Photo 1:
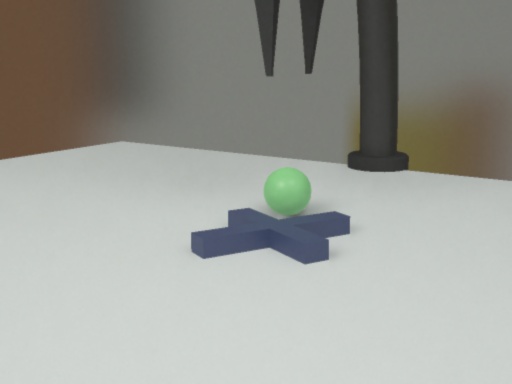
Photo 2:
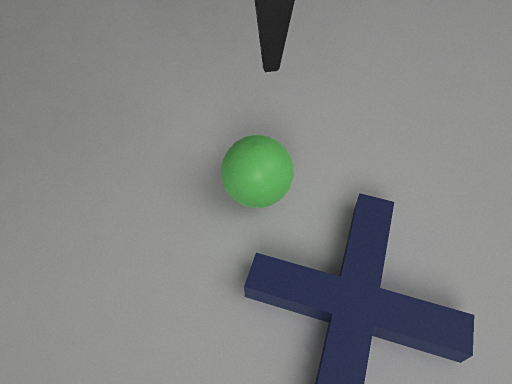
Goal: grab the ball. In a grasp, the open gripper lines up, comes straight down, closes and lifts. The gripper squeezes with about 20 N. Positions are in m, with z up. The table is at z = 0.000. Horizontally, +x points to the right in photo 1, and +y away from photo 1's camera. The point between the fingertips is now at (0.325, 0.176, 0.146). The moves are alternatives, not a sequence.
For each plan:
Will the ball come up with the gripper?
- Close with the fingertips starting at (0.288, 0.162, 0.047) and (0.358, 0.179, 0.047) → No.
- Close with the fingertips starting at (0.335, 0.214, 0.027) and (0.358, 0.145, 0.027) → No.
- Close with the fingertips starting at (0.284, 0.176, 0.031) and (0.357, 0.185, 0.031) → Yes.
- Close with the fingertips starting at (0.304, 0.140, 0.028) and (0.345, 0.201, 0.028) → Yes.
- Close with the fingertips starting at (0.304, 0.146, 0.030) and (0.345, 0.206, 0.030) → Yes.
